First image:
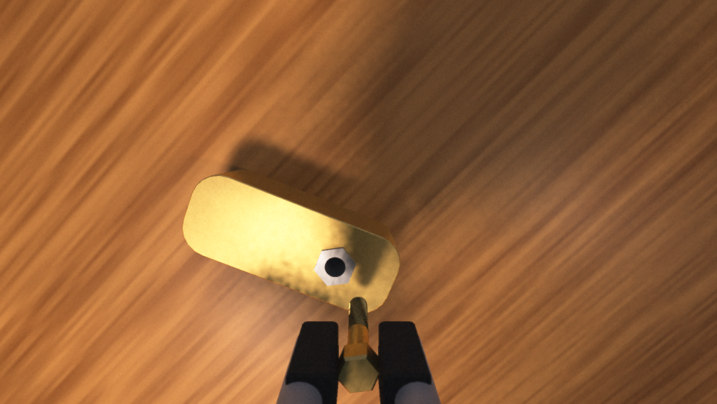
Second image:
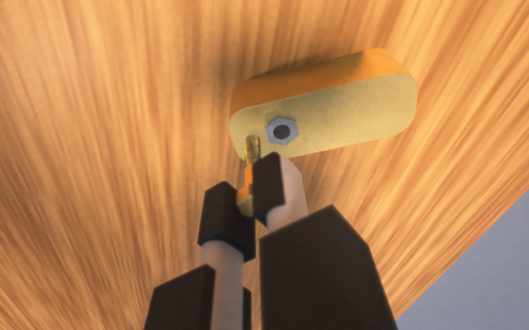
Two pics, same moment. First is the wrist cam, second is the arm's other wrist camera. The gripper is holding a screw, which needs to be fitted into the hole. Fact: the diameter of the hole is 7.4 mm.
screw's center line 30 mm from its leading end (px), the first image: (358, 362)
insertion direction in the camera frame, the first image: [0.00, -0.17, 0.99]
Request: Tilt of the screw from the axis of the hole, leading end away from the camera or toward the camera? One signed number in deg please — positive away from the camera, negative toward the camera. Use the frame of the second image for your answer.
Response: 0
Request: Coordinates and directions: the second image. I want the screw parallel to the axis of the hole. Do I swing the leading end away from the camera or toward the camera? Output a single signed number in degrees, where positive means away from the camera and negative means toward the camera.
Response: 0
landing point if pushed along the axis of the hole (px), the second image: (252, 127)
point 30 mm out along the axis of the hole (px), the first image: (327, 307)
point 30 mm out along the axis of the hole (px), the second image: (289, 181)
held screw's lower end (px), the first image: (358, 304)
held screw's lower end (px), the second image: (252, 140)
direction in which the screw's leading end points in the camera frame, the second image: [-0.04, -0.65, 0.76]
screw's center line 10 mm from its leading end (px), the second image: (253, 156)
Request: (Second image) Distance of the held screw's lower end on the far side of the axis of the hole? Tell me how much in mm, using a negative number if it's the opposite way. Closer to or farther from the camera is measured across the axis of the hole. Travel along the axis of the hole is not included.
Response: -4
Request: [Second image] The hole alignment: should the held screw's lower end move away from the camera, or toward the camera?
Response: away
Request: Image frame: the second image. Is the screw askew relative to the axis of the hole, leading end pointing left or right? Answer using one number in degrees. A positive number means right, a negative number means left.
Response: 0
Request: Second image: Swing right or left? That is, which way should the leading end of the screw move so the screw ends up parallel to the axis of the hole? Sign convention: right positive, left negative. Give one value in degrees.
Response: 0
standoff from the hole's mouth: 9 mm
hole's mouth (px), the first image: (335, 267)
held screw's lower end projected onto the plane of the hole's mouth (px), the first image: (358, 292)
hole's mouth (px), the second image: (281, 132)
